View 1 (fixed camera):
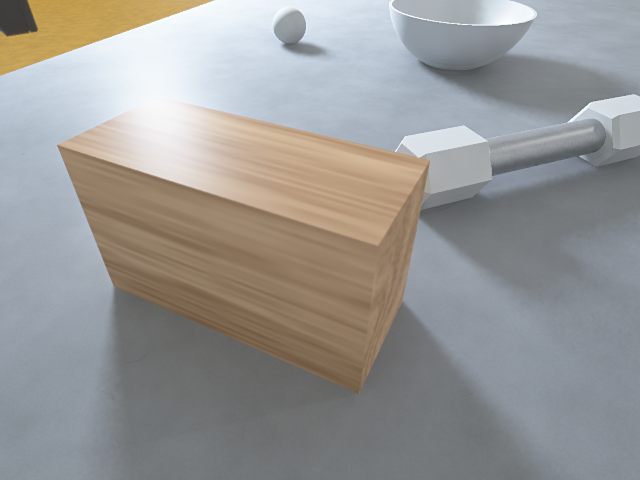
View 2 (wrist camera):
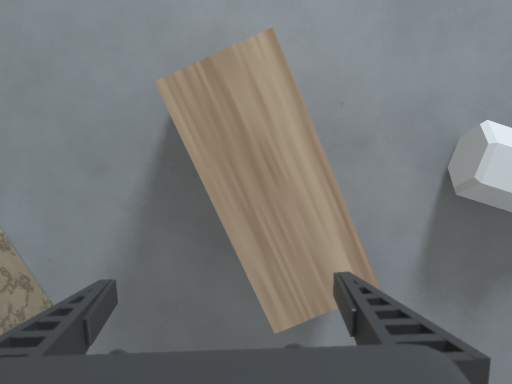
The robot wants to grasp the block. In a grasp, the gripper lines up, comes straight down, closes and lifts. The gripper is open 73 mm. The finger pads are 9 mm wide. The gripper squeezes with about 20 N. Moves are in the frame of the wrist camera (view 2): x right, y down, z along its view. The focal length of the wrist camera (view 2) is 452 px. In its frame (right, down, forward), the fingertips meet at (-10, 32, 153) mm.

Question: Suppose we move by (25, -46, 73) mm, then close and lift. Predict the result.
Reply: A finger hits the block on the way in.

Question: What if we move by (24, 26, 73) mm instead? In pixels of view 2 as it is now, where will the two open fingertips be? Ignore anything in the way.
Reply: (210, 311) and (356, 306)

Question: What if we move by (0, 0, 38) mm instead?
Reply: (144, 271) and (317, 265)

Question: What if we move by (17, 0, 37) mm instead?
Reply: (185, 271) and (359, 266)
